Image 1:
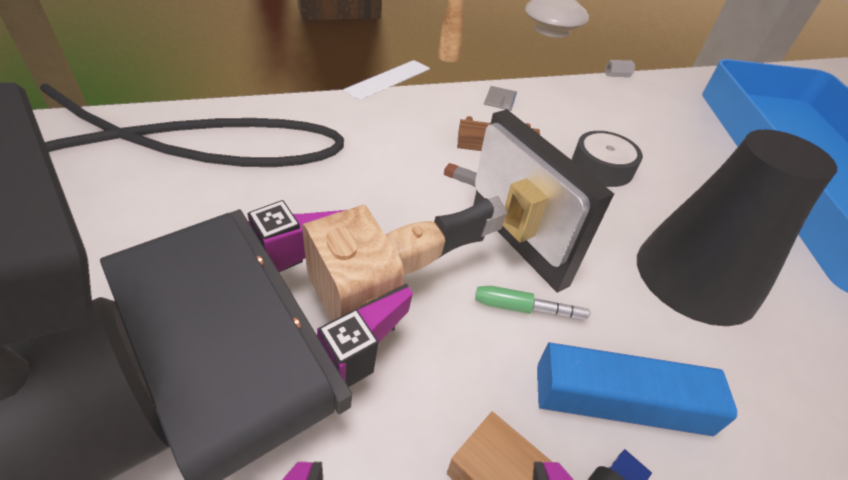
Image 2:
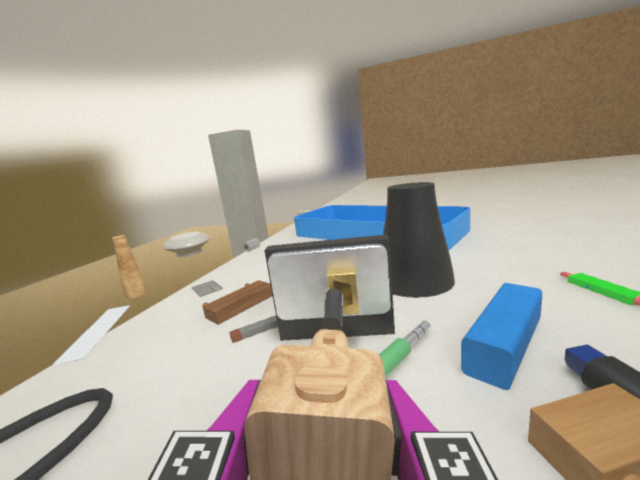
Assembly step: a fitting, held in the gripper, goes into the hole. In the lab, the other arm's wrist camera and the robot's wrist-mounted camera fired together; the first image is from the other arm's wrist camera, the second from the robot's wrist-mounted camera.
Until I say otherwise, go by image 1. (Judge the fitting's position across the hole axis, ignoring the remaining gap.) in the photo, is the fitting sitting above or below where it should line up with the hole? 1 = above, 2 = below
1
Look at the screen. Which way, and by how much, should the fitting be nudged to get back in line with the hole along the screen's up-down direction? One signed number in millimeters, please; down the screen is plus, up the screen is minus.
+3 mm
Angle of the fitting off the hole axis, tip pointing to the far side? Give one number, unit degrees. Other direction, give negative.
-1
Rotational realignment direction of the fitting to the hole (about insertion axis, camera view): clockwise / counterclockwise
counterclockwise
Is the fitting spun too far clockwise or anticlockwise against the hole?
clockwise
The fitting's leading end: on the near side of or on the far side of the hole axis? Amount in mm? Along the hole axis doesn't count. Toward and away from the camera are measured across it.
5 mm to the far side
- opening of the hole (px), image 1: [514, 214]
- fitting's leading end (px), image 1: [499, 214]
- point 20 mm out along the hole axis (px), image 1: [484, 226]
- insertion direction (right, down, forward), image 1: [0.85, -0.32, 0.42]
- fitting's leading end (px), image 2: [334, 303]
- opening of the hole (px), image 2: [343, 294]
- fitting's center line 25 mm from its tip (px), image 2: [332, 327]
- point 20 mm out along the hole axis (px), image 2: [342, 311]
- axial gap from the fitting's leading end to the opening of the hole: 5 mm
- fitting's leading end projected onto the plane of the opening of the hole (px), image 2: [334, 299]
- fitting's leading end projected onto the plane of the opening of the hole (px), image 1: [507, 211]
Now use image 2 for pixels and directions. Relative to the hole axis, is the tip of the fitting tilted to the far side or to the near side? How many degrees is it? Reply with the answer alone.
1° to the near side
